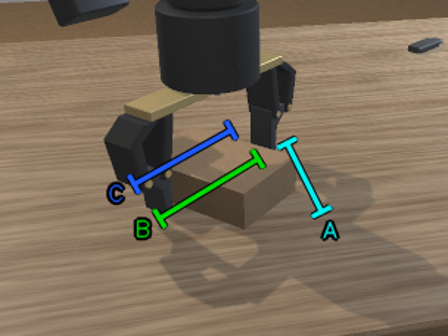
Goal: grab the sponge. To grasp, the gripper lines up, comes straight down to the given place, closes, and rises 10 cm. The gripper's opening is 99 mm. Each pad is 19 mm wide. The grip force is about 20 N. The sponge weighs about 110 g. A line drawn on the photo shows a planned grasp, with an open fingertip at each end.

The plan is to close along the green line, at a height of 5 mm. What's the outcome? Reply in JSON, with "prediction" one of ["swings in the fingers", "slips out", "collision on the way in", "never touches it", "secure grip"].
{"prediction": "secure grip"}
